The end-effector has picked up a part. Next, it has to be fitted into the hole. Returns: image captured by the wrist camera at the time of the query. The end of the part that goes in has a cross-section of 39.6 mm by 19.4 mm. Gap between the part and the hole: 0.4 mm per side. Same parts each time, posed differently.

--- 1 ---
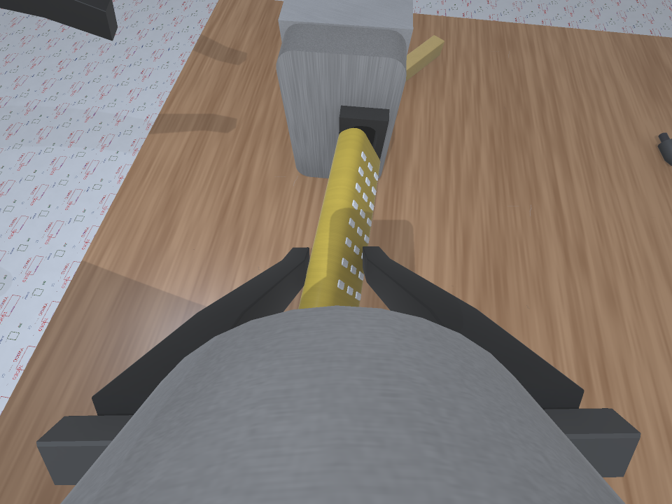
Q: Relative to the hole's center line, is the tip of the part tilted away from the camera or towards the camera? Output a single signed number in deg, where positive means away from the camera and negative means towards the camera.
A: 1
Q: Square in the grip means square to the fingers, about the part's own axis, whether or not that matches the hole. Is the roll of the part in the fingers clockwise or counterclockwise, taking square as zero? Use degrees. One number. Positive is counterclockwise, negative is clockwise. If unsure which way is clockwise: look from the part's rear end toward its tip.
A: 30
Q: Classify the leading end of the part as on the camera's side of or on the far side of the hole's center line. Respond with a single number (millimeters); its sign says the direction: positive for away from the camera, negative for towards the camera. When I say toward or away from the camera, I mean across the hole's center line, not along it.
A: -0.1
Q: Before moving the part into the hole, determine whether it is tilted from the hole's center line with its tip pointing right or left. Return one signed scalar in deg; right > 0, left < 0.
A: 4
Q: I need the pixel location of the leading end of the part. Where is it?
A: (360, 150)
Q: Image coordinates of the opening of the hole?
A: (360, 149)

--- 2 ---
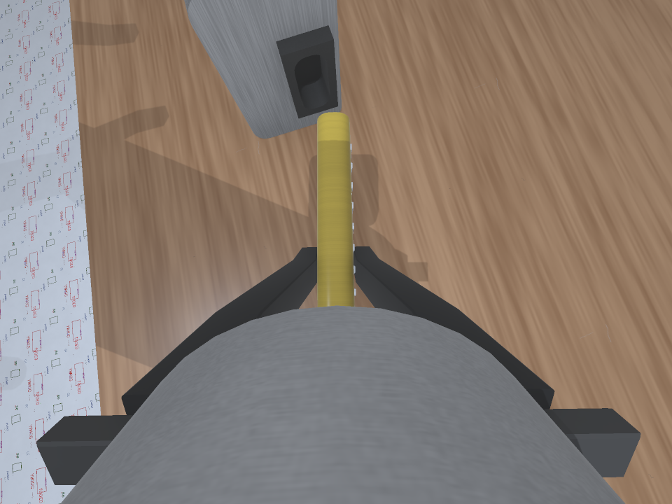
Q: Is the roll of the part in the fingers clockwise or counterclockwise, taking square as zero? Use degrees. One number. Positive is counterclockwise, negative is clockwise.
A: 0
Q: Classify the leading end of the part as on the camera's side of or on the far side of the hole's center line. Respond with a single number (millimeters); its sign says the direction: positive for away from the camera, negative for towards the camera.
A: 6.8
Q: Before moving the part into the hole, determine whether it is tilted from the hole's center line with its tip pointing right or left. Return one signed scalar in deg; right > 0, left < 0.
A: 16
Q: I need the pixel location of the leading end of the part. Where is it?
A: (333, 133)
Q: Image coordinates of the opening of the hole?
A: (313, 84)
